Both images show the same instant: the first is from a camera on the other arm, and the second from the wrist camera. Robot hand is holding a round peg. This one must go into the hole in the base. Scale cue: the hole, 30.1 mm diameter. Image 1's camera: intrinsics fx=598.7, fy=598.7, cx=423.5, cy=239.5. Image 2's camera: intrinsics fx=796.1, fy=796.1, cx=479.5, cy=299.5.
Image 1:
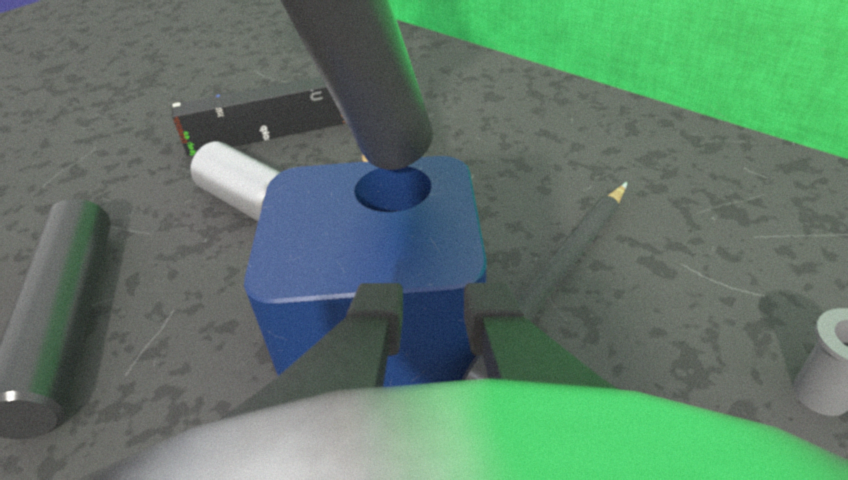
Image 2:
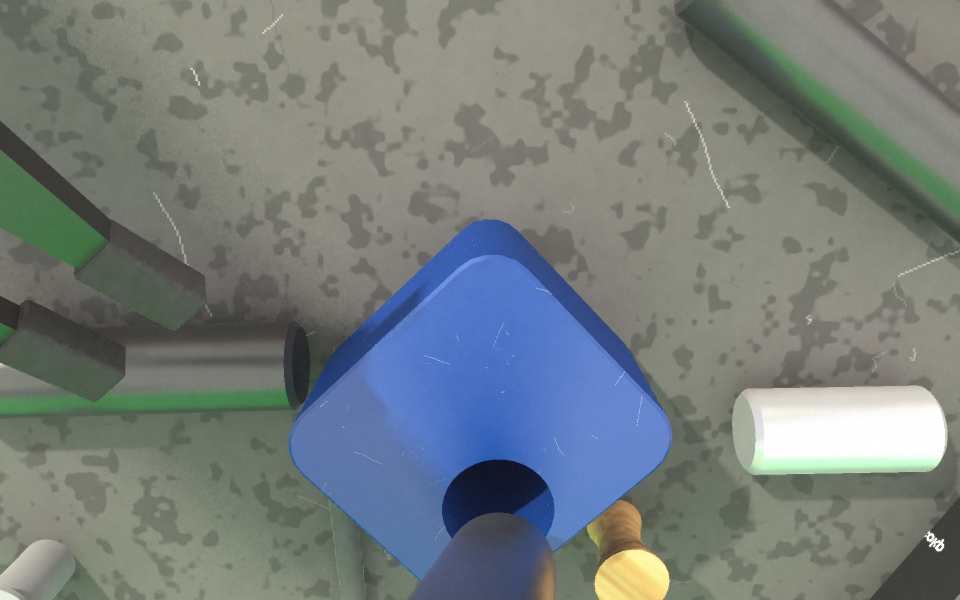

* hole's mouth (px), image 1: (392,187)
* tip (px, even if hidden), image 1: (397,141)
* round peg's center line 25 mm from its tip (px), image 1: (378,97)
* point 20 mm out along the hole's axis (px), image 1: (387,143)
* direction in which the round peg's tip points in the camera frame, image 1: [0.22, 0.45, 0.87]
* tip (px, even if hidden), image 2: (500,568)
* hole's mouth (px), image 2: (498,510)
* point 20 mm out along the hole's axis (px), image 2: (500,553)
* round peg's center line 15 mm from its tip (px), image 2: (495,582)
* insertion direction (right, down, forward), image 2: [0.00, -0.26, 0.97]
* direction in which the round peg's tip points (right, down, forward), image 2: [0.10, 0.12, 0.99]
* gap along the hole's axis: 18.1 mm
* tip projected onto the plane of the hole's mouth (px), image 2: (498,528)
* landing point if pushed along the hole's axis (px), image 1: (402,180)
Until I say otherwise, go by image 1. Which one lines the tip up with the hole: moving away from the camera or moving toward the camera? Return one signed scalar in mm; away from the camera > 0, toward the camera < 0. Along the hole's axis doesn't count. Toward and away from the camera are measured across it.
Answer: -3.9
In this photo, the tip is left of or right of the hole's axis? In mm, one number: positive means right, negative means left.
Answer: 3.8
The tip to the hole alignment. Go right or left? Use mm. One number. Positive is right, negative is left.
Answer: -3.8
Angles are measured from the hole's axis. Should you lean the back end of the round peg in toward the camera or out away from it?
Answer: away
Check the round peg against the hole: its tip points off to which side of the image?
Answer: Right
